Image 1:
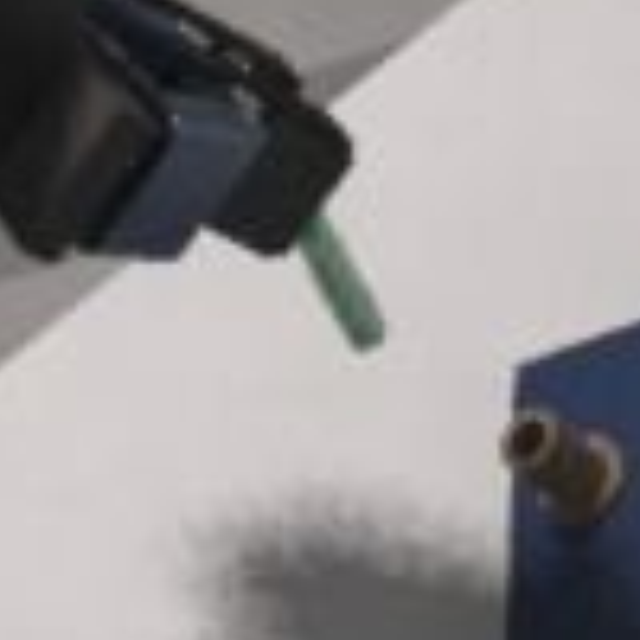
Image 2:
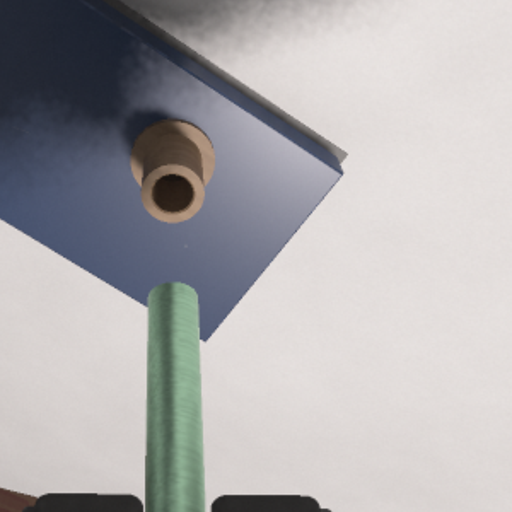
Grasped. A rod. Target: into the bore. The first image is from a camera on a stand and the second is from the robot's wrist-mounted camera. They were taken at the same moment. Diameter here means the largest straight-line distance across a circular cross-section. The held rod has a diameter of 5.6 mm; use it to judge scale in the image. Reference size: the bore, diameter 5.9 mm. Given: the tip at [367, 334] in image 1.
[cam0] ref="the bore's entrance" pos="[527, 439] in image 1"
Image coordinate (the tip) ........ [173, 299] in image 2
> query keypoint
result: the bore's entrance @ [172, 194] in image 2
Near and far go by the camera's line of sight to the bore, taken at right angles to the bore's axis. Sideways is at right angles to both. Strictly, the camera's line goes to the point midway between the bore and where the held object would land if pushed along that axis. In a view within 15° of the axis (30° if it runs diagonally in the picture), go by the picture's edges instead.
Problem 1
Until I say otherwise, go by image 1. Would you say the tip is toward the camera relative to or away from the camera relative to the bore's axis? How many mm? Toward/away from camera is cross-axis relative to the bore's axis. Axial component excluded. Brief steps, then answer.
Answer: Image 1: tip at [367, 334], bore at [527, 439]
Image 2: tip at [173, 299], bore at [172, 194]
Let g be the gap along the axis, d the offset away from image 1's camera, and s the offset downward in image 1
s ≈ 1.7 mm
In image 1 it looks 24.2 mm out along the axis: 0.72 g + 0.69 d = 24.2
In image 2 it looks 0.1 mm across the axis (right is positive): 0.99 d - 0.17 s = 0.1
Solving: g = 33.2 mm, d = 0.4 mm
=> Away, 0.4 mm
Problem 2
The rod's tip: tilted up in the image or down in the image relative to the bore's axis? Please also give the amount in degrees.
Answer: Down, 18 degrees
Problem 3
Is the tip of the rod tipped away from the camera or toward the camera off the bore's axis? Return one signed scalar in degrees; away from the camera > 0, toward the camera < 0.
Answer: +3
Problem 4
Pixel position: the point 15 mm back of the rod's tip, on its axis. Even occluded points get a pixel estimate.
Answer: [324, 254]
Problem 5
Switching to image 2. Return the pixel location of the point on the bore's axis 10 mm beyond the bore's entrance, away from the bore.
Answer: [172, 224]
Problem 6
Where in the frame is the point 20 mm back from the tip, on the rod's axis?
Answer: [174, 457]
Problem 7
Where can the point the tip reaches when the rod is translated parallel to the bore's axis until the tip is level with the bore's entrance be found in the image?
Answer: [173, 182]
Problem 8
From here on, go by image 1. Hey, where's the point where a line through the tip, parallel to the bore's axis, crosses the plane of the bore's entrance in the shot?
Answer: [517, 448]
